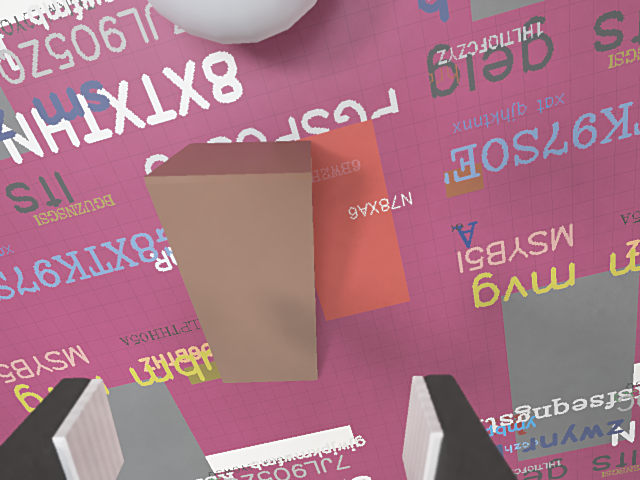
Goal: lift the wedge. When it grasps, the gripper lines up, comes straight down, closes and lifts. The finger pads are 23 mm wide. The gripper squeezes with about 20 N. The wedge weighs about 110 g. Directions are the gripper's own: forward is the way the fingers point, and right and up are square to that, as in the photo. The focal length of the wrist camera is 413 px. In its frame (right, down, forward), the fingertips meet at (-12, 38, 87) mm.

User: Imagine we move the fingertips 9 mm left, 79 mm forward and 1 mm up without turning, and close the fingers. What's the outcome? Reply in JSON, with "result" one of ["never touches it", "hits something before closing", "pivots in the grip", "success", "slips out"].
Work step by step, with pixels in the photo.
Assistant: Open fingertips: (180, 251) and (339, 251)
Their height above the table: 11 mm
Way in: clear.
The fingers overlap it by 25 mm from their tips.
Width at the pads: 44 mm
Once gripped, the pads press on it head-on.
Weight: about 110 g
Center of mass: (254, 256), 0 mm horizontally from the middle of where it's gripped
The pads can hold that.
Answer: {"result": "success"}
